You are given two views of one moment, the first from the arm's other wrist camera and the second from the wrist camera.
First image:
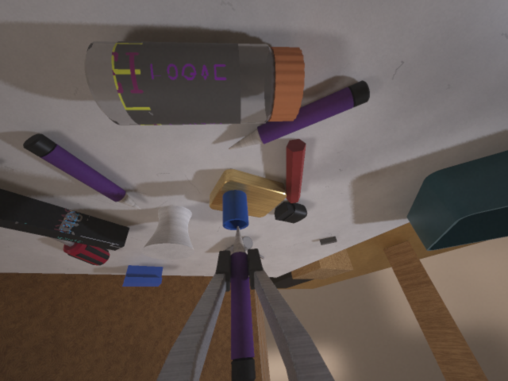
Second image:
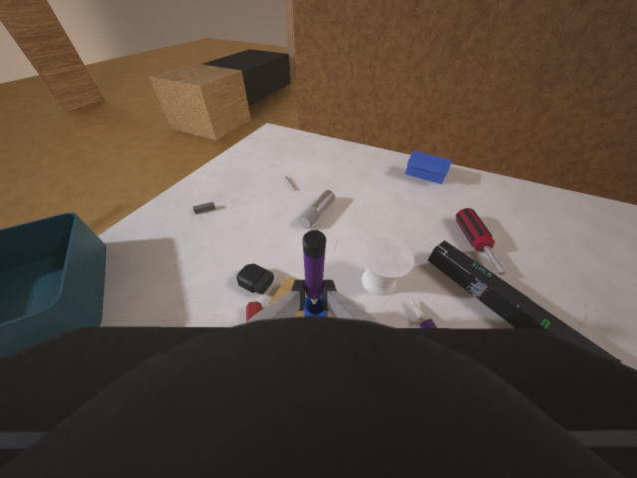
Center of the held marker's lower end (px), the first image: (238, 226)
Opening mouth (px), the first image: (235, 224)
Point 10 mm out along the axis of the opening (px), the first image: (236, 236)
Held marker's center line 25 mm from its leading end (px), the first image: (239, 256)
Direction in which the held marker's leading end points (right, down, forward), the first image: [-0.09, -0.73, 0.68]
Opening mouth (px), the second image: (315, 304)
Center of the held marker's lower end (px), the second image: (313, 303)
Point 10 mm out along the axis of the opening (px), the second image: (315, 297)
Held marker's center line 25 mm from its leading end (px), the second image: (313, 290)
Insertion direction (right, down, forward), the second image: [-0.01, 0.68, 0.74]
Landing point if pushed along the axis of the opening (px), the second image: (313, 304)
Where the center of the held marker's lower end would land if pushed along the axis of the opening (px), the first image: (237, 224)
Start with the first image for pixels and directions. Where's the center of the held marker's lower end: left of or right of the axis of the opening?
Right
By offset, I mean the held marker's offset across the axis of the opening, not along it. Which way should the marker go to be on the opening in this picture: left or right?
left
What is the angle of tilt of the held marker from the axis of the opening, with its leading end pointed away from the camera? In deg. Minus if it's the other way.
8
